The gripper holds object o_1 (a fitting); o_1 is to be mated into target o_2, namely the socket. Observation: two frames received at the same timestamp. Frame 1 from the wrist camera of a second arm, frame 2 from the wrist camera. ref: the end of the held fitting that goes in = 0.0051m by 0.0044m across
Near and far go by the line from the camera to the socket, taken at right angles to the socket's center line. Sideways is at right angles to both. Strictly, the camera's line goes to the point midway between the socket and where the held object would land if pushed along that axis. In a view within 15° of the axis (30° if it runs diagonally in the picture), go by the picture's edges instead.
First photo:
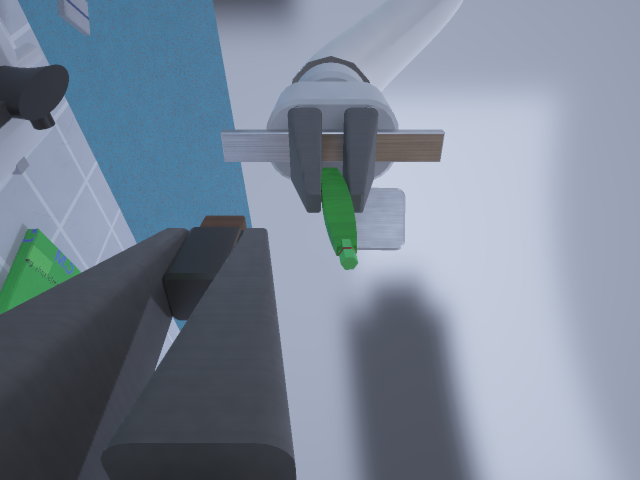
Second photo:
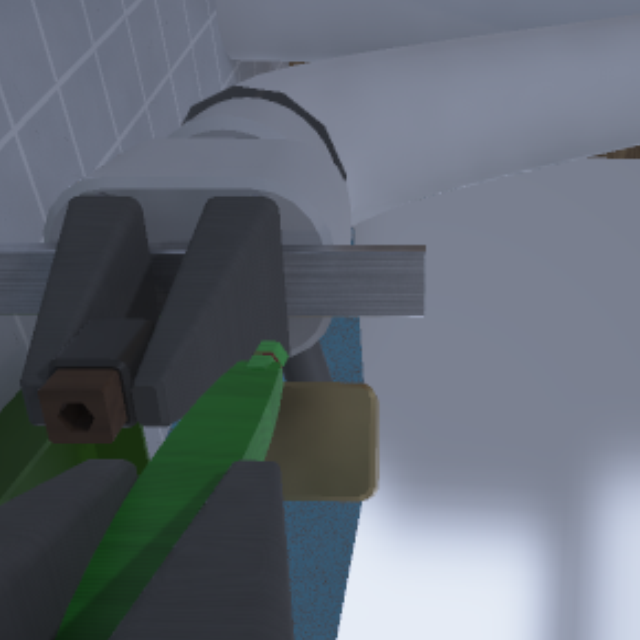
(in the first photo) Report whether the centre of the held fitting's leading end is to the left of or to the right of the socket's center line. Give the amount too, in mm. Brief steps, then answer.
Tip at [349, 263], socket at [227, 231]
Gap along the axis ≈ 2.4 mm
Pushed straight in, it lands at [350, 268]
Its miss has a component of 126.7 px to the right
Scale that way ≈ 3.8 px/mm
Offset = 126.7 / 3.8 = 33.3 mm
So: 33.3 mm right

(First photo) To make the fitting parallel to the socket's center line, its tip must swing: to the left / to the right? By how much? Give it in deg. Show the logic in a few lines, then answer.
Tip at [349, 263]
50 mm back along its center line: [333, 187]
If it were straight, that would be at [342, 188]
The difference has a component of 9.9 px to the left
At about 2.58 px/mm, that's 9.9 / 2.58 = 3.8 mm
Its back end leans asin(3.8 / 50) = 4° that way, so its tip points to the right
So: 4° left

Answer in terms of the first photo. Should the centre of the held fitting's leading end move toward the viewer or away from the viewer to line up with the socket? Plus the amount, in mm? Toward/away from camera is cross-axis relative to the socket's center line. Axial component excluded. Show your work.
The first photo: tip at [349, 263], socket at [227, 231]
The second photo: tip at [272, 354], socket at [75, 417]
Let g be the gap along the axis, d the offset away from the first photo's camera, and s the offset to the right in the first photo
s ≈ 33.4 mm
In the first photo it looks 4.3 mm out along the axis: 0.55 g - 0.8 d + 0.24 s = 4.3
In the second photo it looks 16.2 mm across the axis (right is positive): -0.77 d + 0.64 s = 16.2
Solving: g = 3.0 mm, d = 6.7 mm
So: 6.7 mm toward

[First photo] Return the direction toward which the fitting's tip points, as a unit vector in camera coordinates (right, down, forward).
[0.08, 0.53, -0.85]

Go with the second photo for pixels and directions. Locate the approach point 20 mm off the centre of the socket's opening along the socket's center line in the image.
[24, 484]

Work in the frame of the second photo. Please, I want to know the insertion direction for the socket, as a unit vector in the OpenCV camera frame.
[0.02, -0.52, 0.86]

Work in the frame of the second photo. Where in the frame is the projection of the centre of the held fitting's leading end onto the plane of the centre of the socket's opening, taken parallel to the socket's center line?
[274, 348]
